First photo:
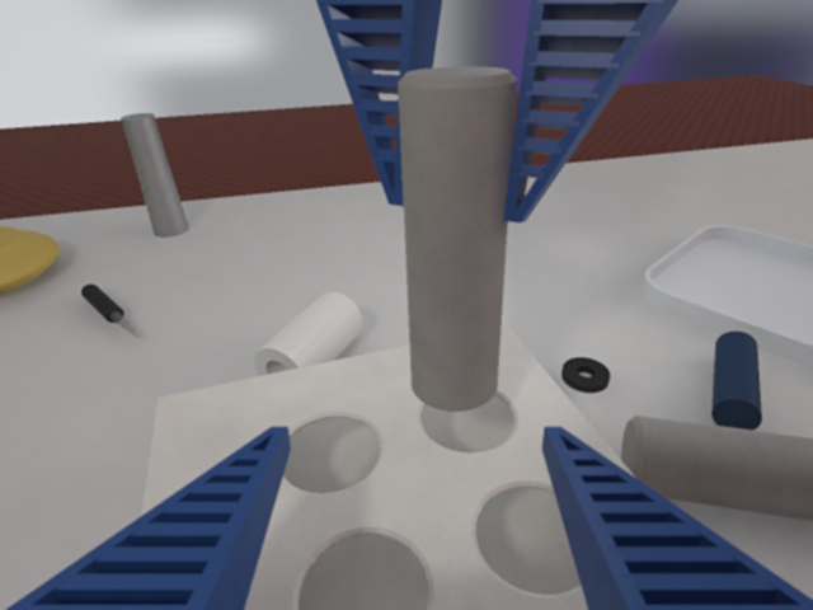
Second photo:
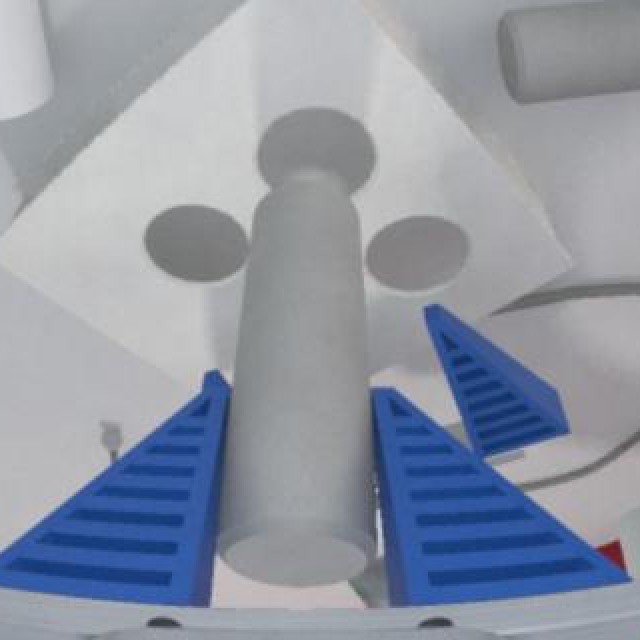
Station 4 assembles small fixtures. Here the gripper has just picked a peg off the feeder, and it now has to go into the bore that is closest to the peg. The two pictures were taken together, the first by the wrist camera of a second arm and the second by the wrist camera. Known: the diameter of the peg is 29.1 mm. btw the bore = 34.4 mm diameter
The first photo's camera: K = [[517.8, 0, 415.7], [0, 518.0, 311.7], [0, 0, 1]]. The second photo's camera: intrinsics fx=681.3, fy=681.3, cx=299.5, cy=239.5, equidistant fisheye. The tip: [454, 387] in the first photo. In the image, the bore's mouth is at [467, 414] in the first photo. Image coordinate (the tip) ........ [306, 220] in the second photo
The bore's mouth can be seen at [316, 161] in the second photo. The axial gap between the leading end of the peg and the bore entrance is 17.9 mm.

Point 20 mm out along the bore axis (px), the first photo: [469, 372]
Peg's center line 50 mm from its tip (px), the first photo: [455, 251]
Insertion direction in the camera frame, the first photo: [0.02, 0.84, 0.54]
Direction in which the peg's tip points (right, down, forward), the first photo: [0.03, 0.86, 0.50]
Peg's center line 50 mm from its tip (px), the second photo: [302, 361]
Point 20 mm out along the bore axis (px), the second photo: [317, 205]
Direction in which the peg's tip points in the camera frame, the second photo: [0.03, -0.64, 0.77]
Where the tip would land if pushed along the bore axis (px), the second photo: [305, 181]
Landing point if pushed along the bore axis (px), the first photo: [453, 425]
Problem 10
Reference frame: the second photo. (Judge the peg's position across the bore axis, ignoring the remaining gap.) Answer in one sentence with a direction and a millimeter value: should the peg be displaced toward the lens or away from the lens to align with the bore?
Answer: It should be displaced 7 mm toward the lens.
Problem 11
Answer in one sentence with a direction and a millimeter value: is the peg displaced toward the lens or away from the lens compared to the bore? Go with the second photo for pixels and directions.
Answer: It is displaced 7 mm away from the lens.
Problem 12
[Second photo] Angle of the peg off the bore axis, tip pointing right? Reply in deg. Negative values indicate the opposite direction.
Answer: 1.4
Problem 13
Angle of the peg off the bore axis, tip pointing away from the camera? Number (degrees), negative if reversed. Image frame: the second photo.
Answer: 2.2
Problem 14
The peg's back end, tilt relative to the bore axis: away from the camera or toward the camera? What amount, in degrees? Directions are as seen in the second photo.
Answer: Toward, 2.2 deg
